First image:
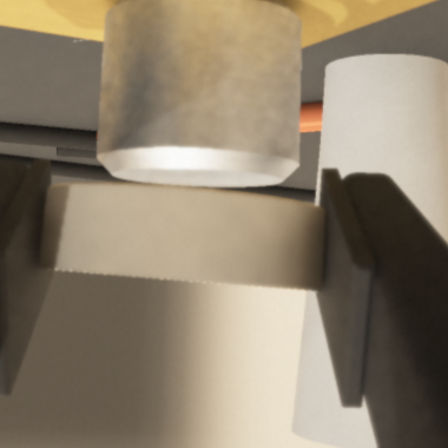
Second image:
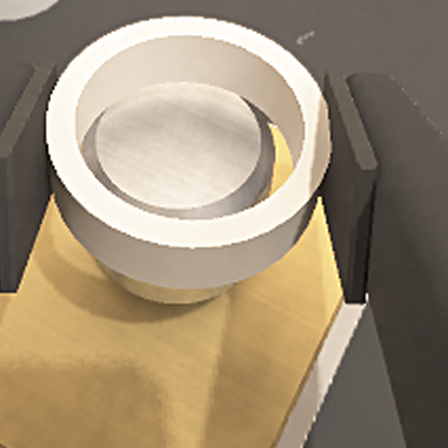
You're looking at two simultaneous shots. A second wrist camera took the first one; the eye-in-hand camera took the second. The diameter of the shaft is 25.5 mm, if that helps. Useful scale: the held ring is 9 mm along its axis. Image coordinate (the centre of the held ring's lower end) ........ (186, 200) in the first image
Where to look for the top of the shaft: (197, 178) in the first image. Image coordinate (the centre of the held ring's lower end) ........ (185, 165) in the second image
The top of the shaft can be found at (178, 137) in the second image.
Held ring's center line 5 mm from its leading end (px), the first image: (182, 243)
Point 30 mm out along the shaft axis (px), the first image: (187, 429)
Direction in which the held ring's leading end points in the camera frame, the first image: [0.08, -0.98, 0.20]
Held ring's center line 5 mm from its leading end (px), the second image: (188, 140)
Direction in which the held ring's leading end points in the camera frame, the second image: [-0.06, 0.71, 0.70]
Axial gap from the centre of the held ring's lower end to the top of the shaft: 3.4 mm
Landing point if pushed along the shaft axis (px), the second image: (185, 181)
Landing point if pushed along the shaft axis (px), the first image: (187, 172)

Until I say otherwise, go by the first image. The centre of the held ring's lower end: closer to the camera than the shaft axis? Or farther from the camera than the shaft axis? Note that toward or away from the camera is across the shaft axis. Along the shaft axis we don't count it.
Closer

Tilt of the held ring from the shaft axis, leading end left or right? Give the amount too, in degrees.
Right, 2°

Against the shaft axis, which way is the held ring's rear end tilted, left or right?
Left

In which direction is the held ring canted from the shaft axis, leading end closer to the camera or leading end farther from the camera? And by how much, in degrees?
Farther, 1°

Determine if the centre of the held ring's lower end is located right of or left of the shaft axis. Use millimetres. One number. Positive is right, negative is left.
-1.2

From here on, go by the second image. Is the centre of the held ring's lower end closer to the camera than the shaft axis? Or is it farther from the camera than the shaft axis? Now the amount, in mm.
Closer, 6.7 mm
